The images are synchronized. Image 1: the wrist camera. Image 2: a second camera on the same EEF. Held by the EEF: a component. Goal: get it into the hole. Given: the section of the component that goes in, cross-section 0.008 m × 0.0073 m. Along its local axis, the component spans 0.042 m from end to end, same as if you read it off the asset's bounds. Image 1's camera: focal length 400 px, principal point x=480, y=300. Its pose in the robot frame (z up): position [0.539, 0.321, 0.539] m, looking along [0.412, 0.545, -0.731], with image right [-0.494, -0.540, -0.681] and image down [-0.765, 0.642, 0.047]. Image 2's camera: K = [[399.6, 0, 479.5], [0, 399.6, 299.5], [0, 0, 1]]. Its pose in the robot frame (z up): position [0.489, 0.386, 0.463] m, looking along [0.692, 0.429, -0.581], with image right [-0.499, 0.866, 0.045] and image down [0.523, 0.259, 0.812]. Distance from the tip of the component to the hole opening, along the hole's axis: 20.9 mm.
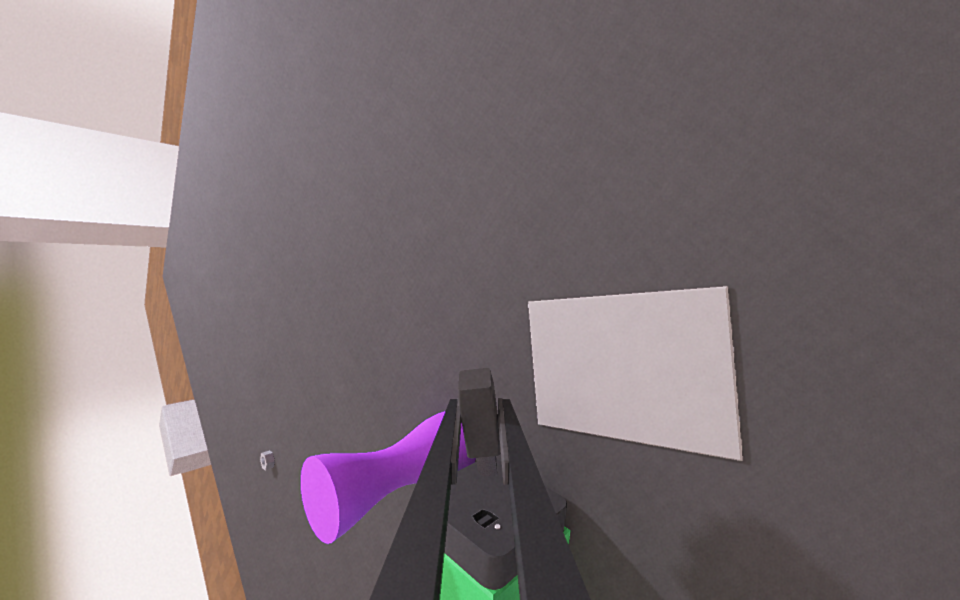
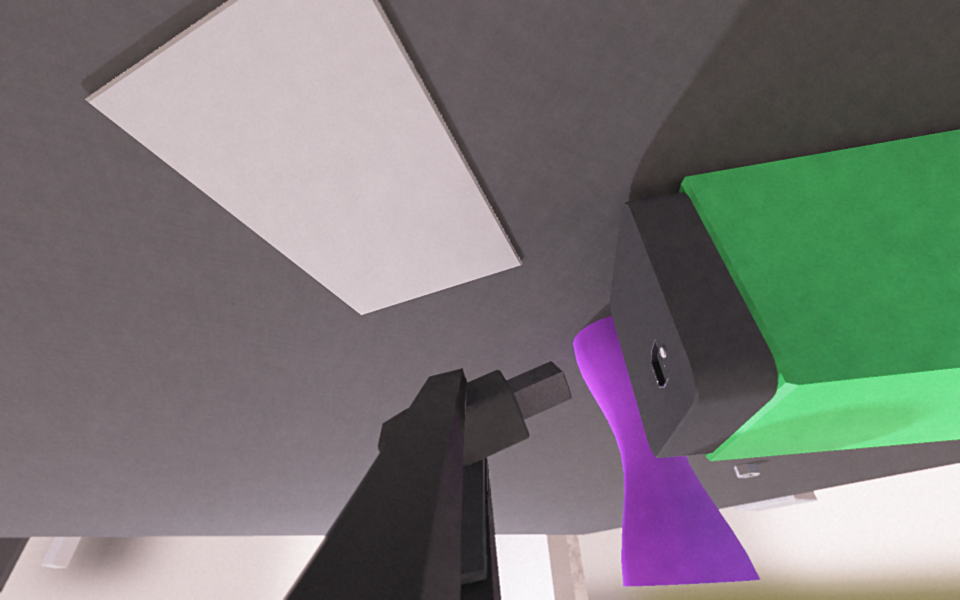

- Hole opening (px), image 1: x=484, y=517
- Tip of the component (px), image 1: x=487, y=468
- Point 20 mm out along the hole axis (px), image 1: x=489, y=471
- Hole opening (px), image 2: x=658, y=366
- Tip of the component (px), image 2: x=562, y=379
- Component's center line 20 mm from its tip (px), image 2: x=481, y=415
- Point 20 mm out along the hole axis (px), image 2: x=566, y=377
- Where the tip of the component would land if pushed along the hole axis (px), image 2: x=657, y=368
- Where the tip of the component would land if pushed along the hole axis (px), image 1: x=482, y=516
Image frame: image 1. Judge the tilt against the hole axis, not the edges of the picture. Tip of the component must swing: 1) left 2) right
1
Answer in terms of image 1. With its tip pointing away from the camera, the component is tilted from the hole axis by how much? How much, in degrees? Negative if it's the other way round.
15.1
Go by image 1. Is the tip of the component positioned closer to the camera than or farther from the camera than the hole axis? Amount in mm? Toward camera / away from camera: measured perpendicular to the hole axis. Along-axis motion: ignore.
Farther, 0.4 mm
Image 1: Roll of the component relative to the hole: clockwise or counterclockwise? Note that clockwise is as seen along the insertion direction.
Counterclockwise
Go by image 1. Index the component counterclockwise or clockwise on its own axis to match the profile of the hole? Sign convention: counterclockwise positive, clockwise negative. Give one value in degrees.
-43.4
